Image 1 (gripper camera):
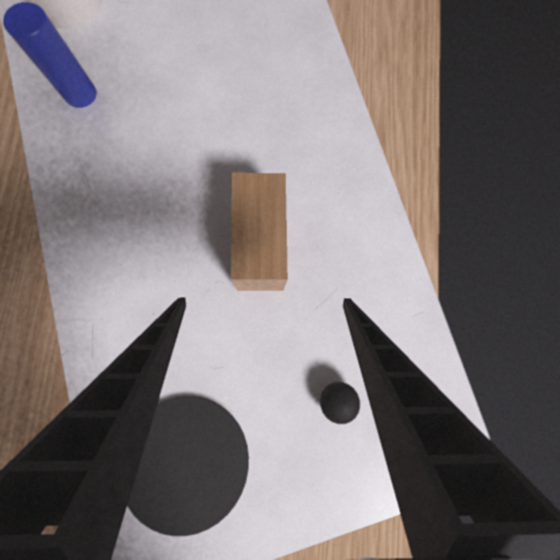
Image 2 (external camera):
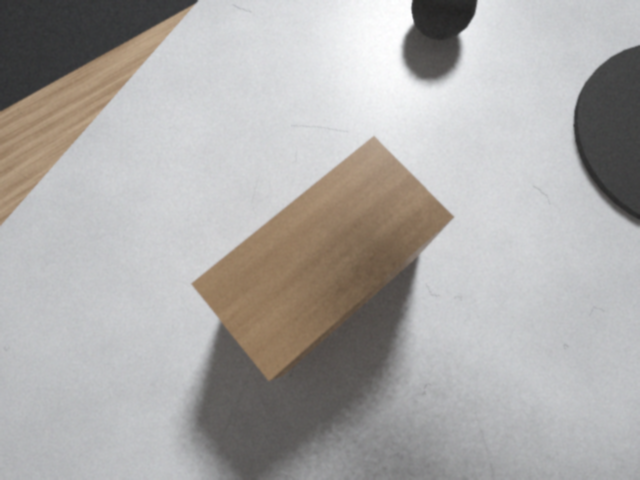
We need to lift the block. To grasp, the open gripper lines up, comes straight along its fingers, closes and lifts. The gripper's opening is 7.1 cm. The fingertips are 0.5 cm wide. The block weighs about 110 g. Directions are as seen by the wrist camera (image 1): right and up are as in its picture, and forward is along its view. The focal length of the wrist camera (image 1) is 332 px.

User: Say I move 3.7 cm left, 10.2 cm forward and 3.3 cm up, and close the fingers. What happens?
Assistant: A finger hits the block on the way in.

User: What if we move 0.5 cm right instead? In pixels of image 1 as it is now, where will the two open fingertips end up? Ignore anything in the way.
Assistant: (197, 301) and (353, 302)

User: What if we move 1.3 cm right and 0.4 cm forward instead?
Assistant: (216, 300) and (368, 301)

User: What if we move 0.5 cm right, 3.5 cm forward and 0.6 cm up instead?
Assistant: (213, 286) and (339, 287)

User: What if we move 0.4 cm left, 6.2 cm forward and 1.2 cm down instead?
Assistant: (207, 314) and (318, 314)
